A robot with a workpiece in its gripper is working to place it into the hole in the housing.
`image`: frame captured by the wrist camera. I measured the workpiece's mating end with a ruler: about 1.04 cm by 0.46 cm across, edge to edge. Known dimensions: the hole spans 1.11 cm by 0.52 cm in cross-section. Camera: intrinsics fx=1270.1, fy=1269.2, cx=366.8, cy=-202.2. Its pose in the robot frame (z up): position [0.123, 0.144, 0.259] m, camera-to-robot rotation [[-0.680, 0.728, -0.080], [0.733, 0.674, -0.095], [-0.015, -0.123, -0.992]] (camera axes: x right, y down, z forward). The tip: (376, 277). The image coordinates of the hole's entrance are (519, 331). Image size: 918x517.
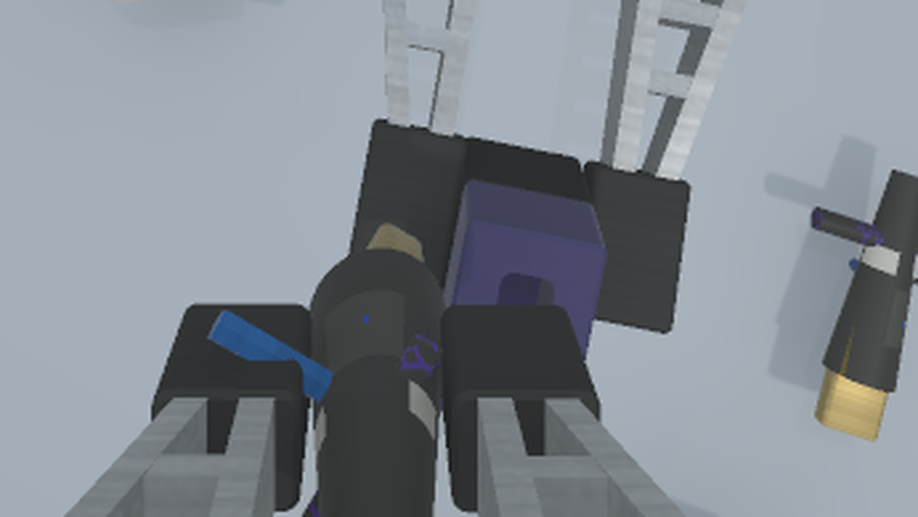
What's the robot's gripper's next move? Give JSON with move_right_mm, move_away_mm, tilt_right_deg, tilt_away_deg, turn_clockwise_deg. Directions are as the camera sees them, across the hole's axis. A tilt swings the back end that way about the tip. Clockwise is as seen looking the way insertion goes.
{"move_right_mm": 13.5, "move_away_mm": 5.3, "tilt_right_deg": -3, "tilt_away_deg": 4, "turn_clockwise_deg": -20}
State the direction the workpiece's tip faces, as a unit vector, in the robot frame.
[-0.10, -0.10, -0.99]
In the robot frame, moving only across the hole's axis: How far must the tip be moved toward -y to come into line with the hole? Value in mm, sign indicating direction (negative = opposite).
-13
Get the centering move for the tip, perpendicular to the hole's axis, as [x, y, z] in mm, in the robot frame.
[-5.3, 13.4, -0.4]
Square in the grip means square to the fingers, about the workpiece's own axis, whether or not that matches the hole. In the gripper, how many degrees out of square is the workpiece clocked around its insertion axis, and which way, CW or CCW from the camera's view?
31° CW
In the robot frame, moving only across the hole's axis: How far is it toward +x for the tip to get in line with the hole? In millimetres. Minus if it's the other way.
-5
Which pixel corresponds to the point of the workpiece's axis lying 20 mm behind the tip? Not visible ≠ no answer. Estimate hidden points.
(376, 376)
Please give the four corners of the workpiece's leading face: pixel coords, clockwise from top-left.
(383, 220), (422, 244), (369, 333), (330, 310)
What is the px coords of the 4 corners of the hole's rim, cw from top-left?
(503, 270), (557, 281), (535, 391), (481, 380)
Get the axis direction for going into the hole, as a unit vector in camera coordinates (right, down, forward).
[0.06, -0.08, 1.00]
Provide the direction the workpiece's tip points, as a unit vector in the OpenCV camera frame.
[0.01, -0.02, 1.00]
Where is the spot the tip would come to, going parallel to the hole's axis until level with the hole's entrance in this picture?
(376, 274)
